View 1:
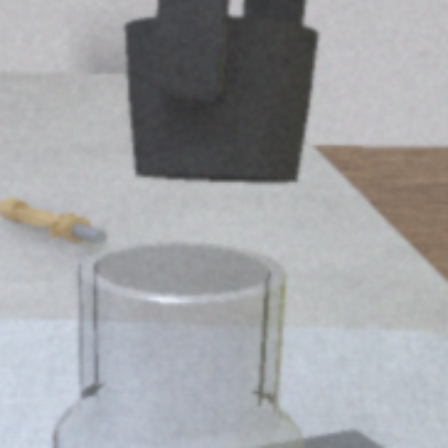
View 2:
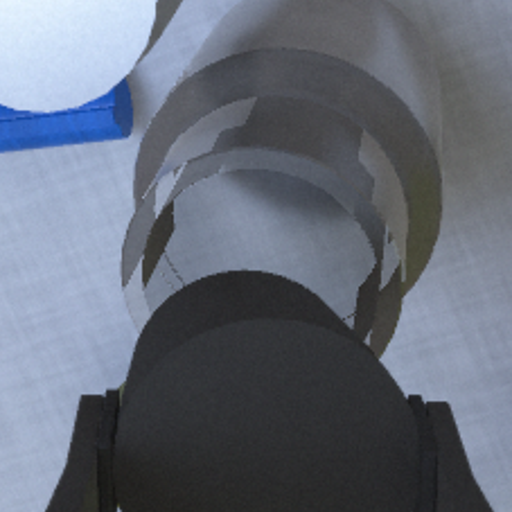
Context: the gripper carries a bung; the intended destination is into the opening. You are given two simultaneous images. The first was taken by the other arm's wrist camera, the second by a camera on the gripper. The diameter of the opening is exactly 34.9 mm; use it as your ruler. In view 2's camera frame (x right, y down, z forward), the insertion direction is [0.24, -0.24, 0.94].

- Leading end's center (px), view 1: (216, 178)
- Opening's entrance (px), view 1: (182, 268)
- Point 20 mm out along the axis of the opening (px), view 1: (184, 164)
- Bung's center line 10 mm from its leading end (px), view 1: (218, 122)
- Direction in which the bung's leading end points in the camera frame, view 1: [-0.04, 0.97, 0.25]
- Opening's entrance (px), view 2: (258, 281)
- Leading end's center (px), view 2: (243, 379)
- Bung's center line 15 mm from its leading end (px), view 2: (256, 426)
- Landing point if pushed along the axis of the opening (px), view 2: (259, 322)
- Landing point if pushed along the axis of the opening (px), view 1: (212, 272)
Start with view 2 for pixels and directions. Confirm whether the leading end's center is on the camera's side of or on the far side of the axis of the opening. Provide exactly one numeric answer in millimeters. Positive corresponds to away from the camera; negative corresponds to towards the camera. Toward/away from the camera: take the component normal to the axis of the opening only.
+6
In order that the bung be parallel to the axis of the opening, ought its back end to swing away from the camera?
Yes
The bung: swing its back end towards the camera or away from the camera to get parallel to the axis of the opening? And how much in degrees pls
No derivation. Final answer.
9° away
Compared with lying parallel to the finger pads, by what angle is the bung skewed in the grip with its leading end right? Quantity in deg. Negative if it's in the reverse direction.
-5
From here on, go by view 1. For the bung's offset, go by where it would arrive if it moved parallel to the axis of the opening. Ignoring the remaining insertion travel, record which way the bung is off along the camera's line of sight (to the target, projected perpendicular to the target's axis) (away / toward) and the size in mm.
Toward, 2 mm
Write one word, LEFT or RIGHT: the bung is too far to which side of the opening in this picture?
RIGHT
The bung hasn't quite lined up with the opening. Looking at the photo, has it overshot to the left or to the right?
It has overshot to the right.
